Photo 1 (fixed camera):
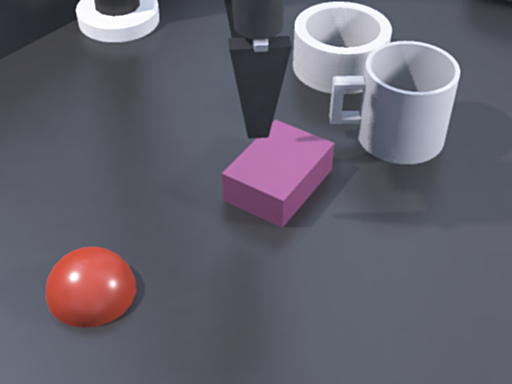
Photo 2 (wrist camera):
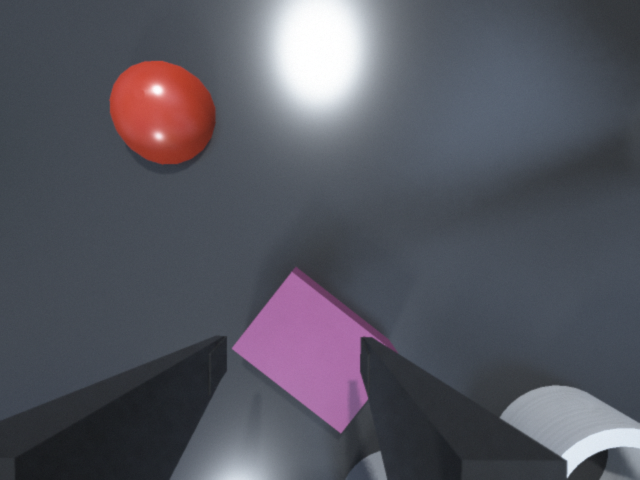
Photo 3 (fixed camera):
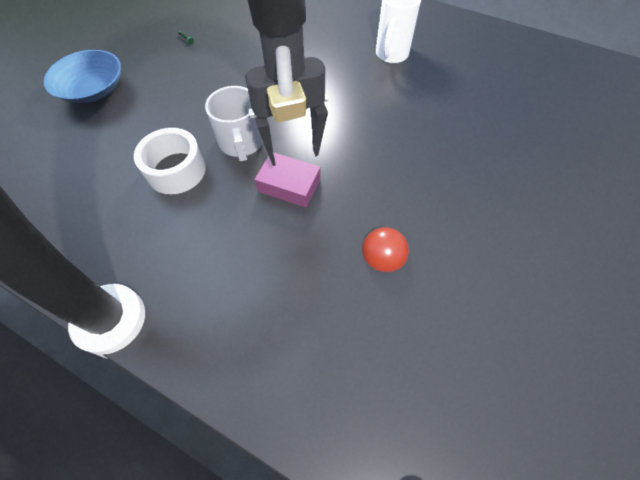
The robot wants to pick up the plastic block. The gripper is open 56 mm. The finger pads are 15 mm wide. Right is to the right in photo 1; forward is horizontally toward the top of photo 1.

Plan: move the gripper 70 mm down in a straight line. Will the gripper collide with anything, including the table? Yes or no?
Yes
